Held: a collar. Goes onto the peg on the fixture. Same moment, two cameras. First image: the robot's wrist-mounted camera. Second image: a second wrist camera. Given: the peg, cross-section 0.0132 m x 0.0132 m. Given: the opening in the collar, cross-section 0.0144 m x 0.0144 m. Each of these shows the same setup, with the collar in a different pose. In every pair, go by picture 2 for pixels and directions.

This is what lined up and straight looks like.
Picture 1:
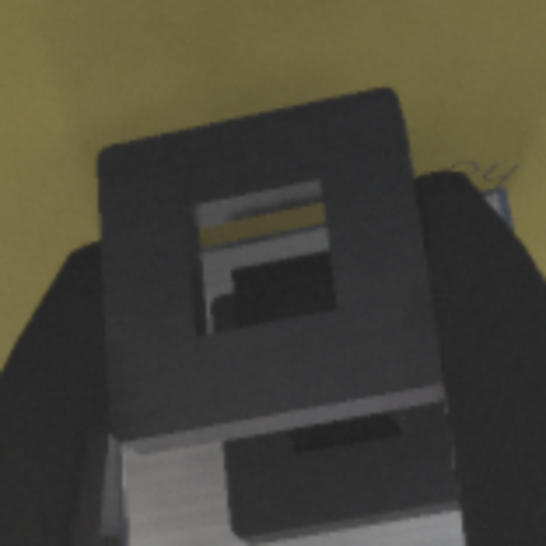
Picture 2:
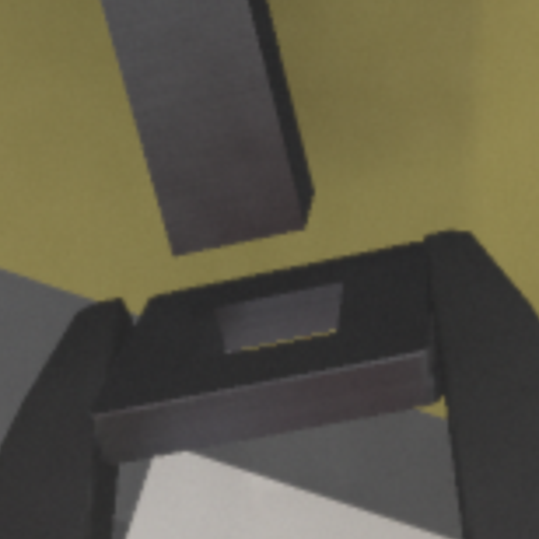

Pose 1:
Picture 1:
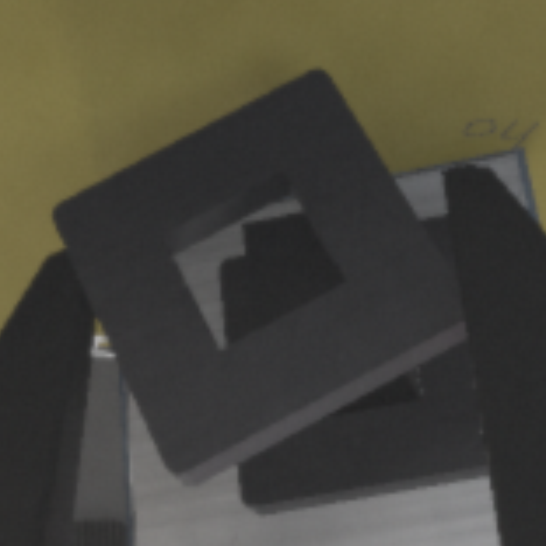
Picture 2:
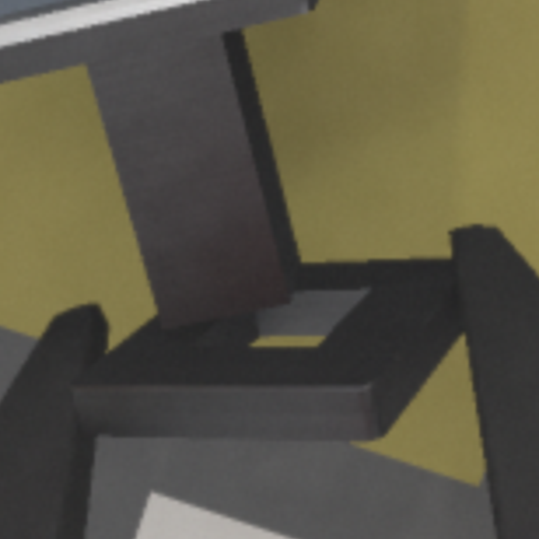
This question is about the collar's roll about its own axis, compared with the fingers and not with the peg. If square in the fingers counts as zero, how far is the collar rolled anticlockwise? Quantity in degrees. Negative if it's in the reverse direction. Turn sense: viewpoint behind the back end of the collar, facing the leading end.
20
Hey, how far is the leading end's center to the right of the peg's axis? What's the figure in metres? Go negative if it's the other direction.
0.0040
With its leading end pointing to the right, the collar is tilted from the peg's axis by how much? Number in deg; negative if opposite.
2
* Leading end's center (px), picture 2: [281, 317]
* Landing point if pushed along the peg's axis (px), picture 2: [274, 290]
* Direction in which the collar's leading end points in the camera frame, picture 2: [-0.19, -0.94, -0.29]
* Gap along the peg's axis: 0.0030 m

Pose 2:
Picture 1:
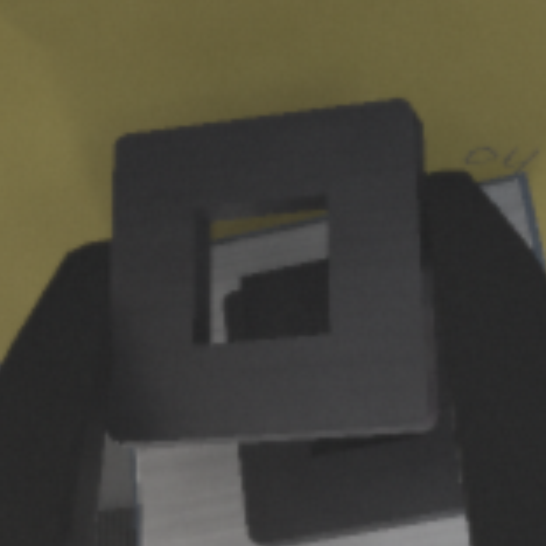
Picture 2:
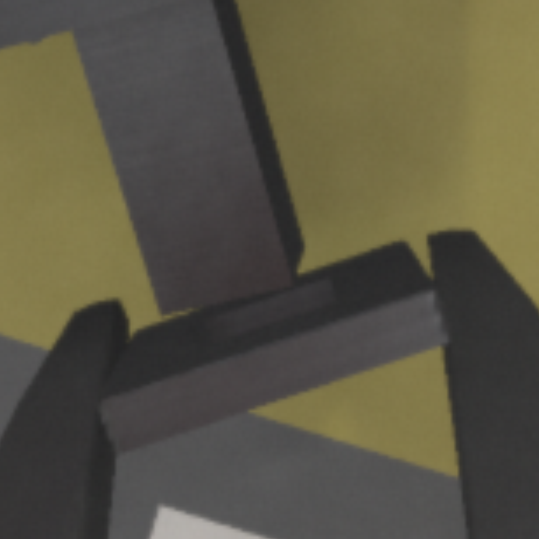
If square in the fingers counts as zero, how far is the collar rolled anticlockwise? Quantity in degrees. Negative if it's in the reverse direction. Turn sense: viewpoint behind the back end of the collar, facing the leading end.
-7
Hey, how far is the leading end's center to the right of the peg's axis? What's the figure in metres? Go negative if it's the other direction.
0.0021
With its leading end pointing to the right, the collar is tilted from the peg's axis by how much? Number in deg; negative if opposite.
-3
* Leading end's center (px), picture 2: [266, 311]
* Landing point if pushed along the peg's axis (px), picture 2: [253, 267]
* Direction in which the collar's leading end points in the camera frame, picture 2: [-0.32, -0.94, -0.13]
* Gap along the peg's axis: 0.0048 m

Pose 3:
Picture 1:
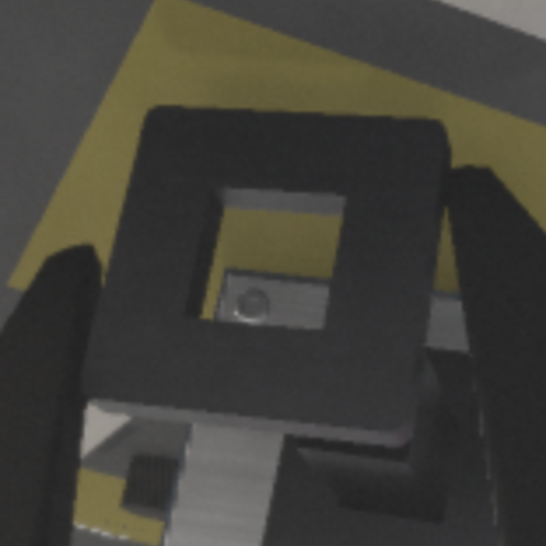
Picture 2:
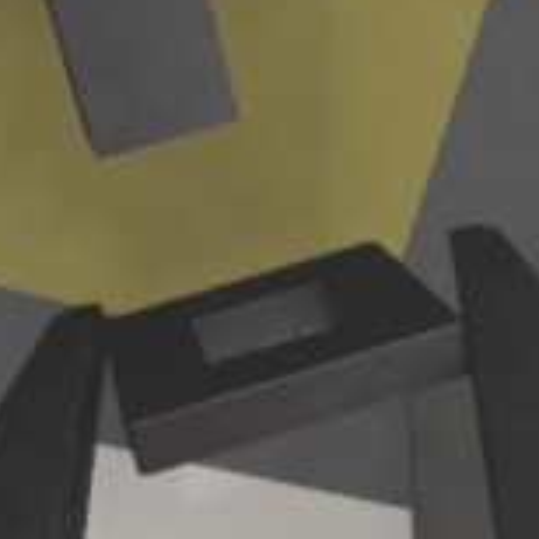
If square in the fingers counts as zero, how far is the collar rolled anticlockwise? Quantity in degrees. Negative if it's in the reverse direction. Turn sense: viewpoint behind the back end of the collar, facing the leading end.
-17
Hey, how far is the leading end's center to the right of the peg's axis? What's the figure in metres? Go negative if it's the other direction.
0.0051
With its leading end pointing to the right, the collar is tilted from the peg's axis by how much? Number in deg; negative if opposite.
0
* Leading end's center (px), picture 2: [266, 320]
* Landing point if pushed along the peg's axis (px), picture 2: [208, 104]
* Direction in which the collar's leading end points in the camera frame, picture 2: [-0.23, -0.93, -0.28]
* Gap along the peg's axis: 0.0232 m
